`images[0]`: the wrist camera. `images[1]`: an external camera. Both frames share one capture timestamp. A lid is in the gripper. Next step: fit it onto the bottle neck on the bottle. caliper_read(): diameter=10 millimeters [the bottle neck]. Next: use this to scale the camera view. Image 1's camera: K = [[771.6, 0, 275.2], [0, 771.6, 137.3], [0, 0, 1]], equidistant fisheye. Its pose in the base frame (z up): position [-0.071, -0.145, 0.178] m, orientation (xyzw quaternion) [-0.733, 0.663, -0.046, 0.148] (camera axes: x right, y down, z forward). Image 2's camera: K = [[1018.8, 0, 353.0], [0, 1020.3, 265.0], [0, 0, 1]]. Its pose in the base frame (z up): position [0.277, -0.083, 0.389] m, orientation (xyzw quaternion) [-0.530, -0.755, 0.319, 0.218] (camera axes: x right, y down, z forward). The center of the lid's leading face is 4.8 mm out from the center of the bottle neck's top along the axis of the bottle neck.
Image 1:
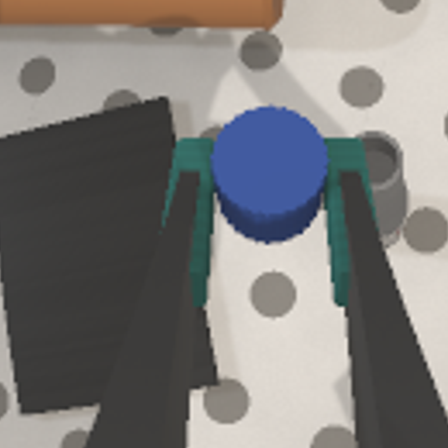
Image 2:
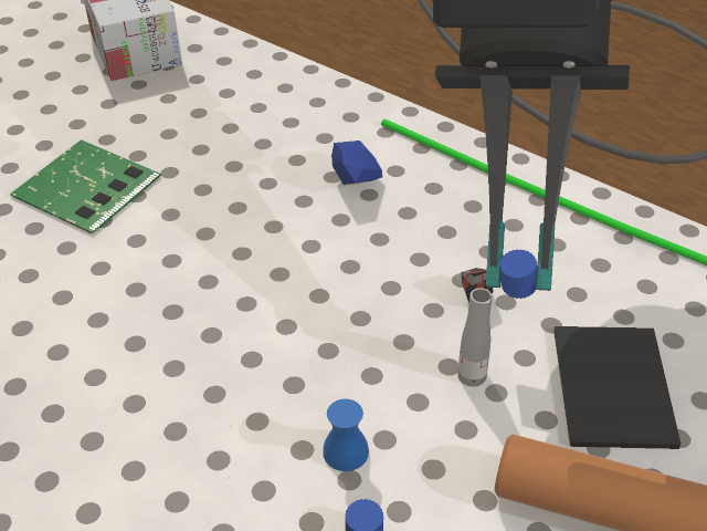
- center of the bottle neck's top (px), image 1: (373, 160)
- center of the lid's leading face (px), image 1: (269, 193)
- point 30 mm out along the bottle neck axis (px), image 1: (371, 100)
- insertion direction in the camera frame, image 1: [0.13, 0.28, 0.95]
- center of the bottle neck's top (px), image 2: (481, 295)
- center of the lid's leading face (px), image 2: (519, 284)
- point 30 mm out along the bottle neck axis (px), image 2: (486, 247)
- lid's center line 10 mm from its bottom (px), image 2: (518, 270)
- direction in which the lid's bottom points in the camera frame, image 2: [0.17, 0.64, 0.75]
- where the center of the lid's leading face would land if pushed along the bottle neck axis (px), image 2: (518, 291)
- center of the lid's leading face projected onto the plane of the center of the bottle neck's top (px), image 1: (273, 200)

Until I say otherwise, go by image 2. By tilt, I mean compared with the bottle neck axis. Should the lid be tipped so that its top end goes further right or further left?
right

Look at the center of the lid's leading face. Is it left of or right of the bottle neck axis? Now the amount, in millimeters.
right, 16 mm

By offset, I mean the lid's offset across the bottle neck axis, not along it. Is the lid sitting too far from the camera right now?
Yes

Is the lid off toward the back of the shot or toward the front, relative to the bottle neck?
Toward the back

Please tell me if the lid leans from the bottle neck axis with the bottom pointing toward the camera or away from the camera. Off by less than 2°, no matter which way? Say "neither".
away

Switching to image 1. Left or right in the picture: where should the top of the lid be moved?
Left

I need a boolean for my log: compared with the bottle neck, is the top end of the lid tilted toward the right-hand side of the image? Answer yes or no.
yes
